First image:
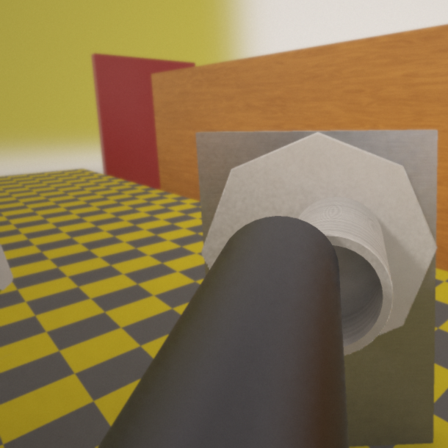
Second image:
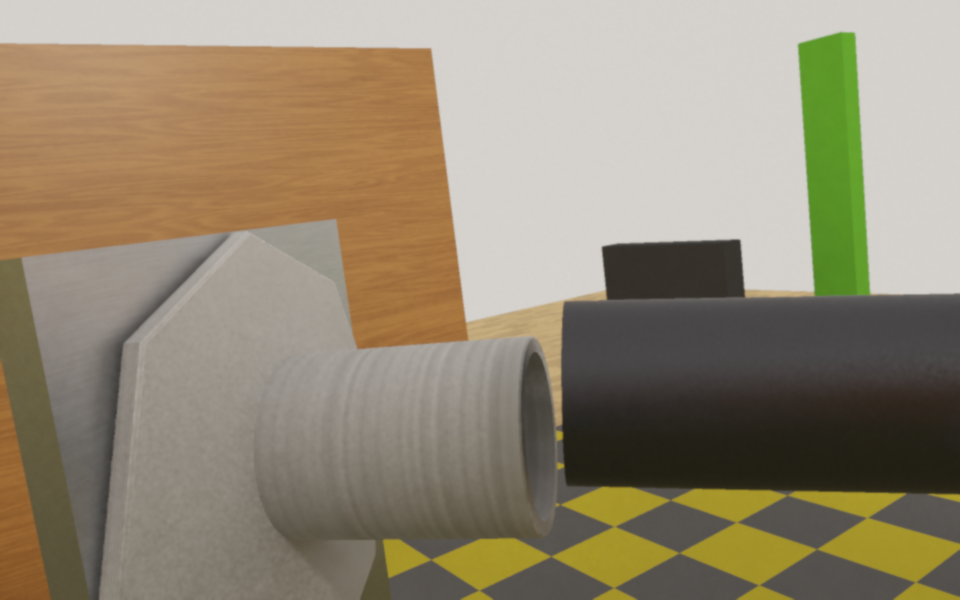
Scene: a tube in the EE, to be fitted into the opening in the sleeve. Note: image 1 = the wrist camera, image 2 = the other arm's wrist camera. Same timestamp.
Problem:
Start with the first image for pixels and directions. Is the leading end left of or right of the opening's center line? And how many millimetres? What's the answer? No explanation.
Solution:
16.6 mm left
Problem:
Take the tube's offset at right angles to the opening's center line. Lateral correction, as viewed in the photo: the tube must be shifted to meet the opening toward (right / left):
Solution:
Right
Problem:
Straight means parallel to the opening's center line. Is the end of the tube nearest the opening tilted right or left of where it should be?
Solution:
left
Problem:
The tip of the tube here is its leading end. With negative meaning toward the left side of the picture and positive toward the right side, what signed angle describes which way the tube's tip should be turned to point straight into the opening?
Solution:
+5°
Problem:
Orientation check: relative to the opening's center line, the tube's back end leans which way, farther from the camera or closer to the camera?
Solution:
Farther
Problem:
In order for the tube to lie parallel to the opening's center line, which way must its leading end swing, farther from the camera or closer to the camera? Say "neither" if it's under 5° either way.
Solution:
neither
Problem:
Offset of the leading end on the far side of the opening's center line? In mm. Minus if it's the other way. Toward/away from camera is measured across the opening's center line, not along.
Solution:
-7.8
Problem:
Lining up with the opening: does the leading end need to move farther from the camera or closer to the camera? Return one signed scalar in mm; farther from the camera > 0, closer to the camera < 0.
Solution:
+7.8
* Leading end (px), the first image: [279, 272]
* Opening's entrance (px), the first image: [328, 298]
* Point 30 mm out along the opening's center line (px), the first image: [318, 355]
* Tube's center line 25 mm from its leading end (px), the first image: [266, 323]
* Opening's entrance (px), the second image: [541, 434]
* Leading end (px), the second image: [566, 392]
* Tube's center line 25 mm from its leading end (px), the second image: [701, 392]
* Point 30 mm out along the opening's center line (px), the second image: [686, 428]
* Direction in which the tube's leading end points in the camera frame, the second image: [-0.99, 0.02, 0.17]
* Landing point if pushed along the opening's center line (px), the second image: [523, 394]
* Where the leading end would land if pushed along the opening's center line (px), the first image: [284, 261]
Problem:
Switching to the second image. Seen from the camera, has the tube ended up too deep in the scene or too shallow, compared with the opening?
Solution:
Too shallow
